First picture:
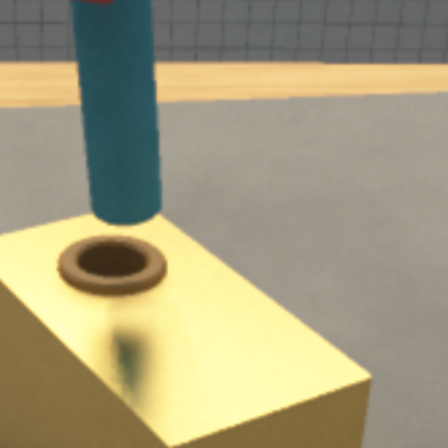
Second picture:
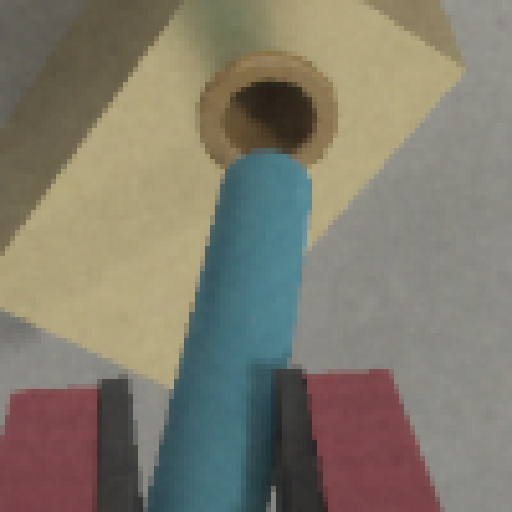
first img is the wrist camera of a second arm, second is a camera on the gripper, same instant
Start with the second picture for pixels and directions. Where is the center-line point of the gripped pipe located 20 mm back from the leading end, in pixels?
(242, 321)

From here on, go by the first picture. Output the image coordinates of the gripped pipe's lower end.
(126, 205)

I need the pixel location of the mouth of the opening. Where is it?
(112, 258)

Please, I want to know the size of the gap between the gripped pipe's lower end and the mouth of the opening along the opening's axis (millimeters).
8.5

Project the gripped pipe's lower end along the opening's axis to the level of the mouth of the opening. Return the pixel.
(125, 265)

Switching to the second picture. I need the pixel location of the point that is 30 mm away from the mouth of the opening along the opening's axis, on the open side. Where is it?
(296, 314)

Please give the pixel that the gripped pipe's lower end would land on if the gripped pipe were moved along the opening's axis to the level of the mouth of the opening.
(260, 142)

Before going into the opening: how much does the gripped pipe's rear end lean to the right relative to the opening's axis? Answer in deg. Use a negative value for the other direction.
-10

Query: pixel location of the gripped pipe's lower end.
(267, 190)

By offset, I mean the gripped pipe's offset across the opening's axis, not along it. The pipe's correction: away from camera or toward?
Toward the camera.

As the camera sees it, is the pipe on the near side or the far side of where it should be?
the far side

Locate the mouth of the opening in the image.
(268, 123)

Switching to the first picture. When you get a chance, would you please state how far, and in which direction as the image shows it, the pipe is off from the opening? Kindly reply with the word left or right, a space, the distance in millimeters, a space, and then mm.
right 1.7 mm

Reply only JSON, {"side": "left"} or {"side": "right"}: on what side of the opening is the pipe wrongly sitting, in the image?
{"side": "right"}

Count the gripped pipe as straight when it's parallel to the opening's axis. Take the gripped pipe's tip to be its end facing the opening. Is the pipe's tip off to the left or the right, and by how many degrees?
The right, 5°

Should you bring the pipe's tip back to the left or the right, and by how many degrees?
The left, 5°
